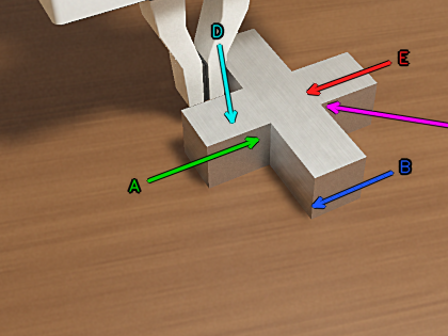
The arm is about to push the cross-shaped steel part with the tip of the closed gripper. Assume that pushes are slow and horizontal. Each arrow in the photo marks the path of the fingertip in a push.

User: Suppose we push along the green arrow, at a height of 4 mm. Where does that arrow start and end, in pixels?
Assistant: From (149, 180) to (256, 139)

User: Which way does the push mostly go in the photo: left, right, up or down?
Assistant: right

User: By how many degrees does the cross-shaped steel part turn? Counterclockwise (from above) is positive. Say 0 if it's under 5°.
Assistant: 0
